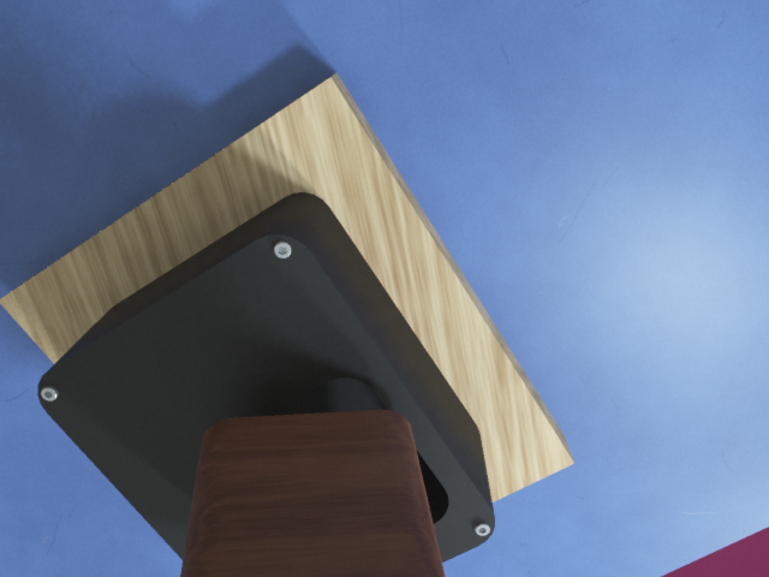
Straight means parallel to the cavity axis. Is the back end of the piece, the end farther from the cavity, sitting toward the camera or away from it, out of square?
Away from it
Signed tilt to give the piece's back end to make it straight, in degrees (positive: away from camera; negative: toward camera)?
-7°
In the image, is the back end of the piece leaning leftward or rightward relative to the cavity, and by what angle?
Rightward, 10°
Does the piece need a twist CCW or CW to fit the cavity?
It needs a 34° twist CCW.
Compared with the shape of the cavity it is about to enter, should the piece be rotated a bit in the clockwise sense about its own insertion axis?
No
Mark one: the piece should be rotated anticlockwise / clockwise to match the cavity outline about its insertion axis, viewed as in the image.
anticlockwise
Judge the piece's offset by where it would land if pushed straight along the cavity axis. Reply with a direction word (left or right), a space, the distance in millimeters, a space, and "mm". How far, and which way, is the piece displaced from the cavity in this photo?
left 4.6 mm
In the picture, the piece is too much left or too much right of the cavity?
Too much left
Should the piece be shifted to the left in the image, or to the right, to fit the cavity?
It should be shifted to the right.
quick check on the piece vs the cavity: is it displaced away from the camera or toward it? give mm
toward the camera, 4.1 mm
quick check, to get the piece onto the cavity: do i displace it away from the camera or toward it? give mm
away from the camera, 4.1 mm
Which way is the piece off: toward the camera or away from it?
Toward the camera, 4.1 mm.
